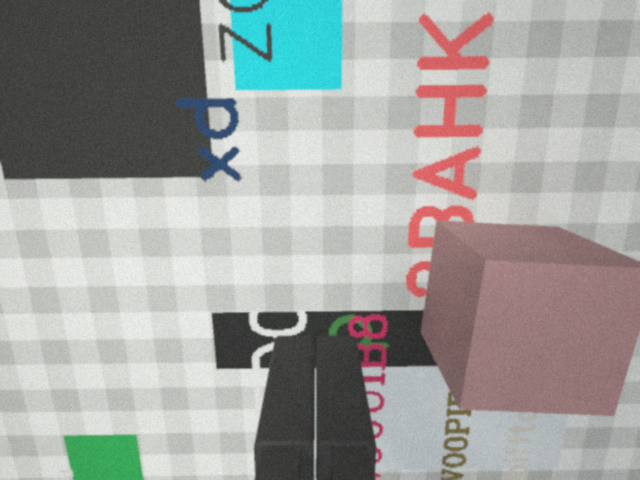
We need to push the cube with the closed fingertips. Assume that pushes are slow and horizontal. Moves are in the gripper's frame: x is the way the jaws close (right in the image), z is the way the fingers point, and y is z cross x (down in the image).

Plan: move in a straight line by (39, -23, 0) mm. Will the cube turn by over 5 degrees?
Yes

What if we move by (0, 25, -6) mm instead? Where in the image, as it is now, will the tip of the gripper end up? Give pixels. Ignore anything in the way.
(315, 450)

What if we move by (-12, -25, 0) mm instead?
(265, 255)

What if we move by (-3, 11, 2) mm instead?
(303, 383)

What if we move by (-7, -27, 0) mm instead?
(287, 247)
